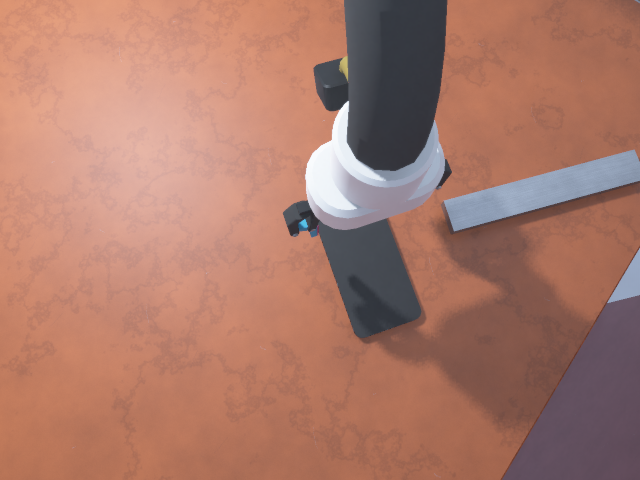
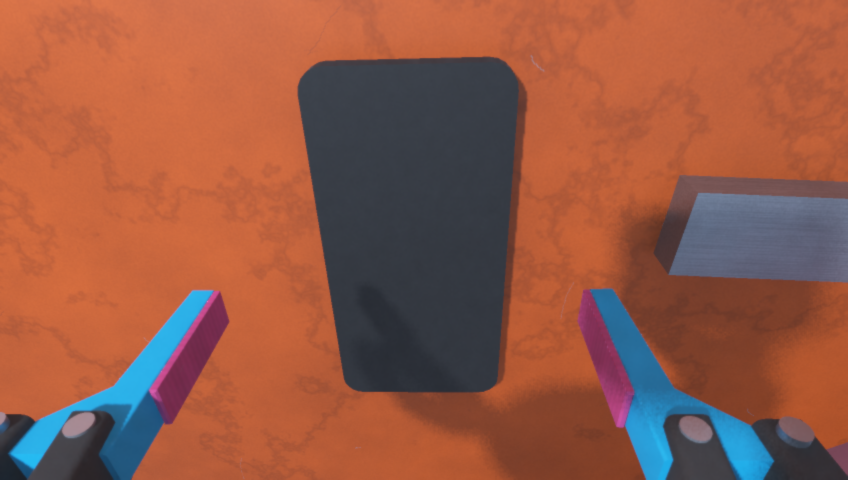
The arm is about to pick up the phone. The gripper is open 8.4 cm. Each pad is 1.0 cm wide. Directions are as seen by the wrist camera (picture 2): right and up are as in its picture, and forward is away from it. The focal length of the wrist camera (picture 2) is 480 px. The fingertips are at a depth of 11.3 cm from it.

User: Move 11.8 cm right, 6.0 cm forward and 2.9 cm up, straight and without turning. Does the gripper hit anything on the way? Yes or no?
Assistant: Yes

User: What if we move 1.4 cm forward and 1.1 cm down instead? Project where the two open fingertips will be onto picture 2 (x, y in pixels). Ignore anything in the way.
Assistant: (247, 338) and (562, 338)

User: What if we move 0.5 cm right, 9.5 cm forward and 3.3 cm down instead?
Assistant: (326, 352) and (519, 352)
